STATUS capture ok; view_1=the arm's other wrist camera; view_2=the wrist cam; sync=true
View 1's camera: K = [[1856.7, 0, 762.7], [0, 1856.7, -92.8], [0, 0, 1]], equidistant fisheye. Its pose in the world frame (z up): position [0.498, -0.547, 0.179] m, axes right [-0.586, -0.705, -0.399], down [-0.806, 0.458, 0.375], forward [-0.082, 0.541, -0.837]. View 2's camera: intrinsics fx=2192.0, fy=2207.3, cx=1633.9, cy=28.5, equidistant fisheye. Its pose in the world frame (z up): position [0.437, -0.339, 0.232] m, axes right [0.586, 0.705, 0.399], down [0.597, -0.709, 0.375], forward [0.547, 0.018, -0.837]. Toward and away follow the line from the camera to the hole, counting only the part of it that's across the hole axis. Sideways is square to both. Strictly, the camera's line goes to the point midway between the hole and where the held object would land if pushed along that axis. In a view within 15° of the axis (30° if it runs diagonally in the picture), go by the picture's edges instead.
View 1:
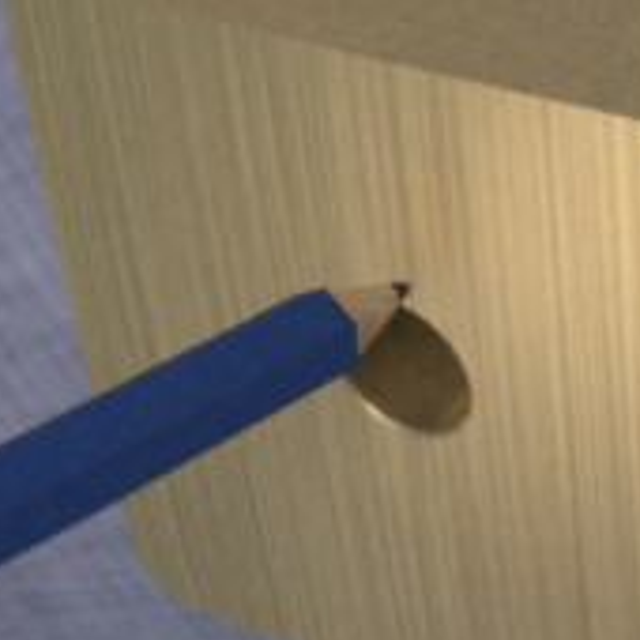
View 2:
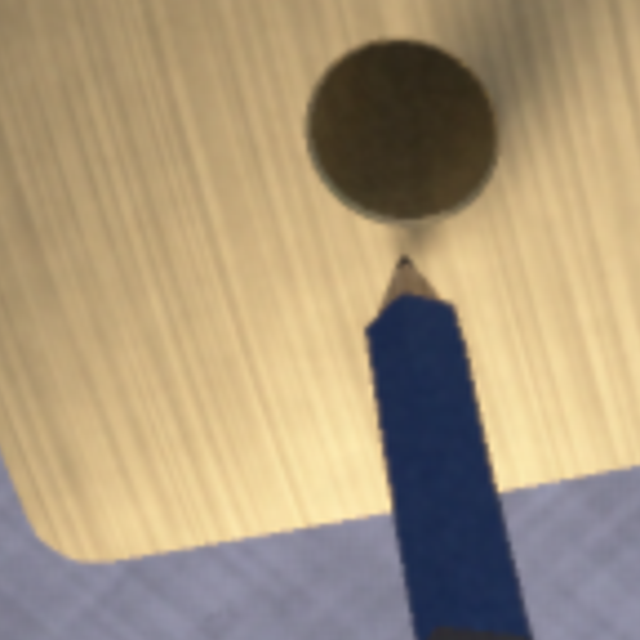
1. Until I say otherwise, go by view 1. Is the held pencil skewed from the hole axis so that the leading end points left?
No
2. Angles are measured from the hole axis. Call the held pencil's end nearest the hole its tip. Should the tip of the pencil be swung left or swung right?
It should be swung left.
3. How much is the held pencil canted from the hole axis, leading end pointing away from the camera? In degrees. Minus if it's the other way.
+1
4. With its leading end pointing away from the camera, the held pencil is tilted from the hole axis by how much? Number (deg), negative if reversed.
+1
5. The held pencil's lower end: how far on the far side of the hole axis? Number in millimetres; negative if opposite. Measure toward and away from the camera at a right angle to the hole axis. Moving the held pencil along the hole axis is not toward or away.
-9.9
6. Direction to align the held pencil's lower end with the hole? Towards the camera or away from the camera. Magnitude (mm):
Away, 9.9 mm
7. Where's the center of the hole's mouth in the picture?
(398, 369)
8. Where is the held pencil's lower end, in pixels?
(408, 286)
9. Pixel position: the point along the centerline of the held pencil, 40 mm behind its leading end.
(68, 468)
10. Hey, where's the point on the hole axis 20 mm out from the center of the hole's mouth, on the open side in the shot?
(277, 493)
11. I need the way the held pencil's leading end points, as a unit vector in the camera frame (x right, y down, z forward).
[0.53, -0.22, 0.82]
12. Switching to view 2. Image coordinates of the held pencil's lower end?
(403, 260)
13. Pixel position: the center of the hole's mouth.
(402, 134)
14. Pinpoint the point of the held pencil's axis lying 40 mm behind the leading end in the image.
(464, 589)
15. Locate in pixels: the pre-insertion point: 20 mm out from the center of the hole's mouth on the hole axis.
(376, 252)
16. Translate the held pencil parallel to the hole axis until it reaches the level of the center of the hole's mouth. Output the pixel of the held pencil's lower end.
(403, 258)
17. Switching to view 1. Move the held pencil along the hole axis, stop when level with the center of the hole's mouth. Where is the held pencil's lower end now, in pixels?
(409, 285)
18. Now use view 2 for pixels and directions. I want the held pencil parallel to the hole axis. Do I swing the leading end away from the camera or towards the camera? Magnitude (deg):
Away, 3°
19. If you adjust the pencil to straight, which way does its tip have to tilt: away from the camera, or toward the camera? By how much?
Away from the camera, 3 degrees
